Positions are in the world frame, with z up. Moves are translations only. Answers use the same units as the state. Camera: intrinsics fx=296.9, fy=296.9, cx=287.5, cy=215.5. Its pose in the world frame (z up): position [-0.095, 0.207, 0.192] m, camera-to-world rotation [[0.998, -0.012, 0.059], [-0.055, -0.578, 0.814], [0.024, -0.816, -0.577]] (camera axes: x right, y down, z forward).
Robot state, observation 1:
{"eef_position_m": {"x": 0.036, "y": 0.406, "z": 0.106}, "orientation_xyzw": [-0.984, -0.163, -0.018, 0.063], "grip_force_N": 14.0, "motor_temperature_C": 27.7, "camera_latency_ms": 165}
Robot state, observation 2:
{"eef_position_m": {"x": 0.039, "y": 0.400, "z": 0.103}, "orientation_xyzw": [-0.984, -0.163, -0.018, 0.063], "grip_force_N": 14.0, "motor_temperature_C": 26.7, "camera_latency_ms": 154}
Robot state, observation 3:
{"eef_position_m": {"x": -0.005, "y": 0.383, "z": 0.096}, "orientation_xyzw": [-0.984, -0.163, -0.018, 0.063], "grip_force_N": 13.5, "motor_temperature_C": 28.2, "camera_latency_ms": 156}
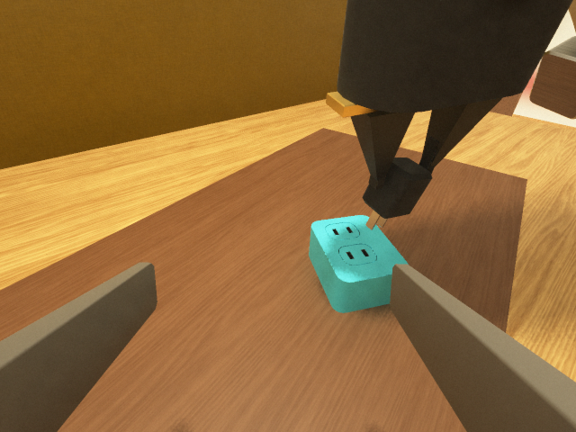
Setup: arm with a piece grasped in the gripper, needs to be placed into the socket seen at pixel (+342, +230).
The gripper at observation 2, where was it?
{"x": 0.039, "y": 0.400, "z": 0.103}
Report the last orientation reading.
[-0.984, -0.163, -0.018, 0.063]
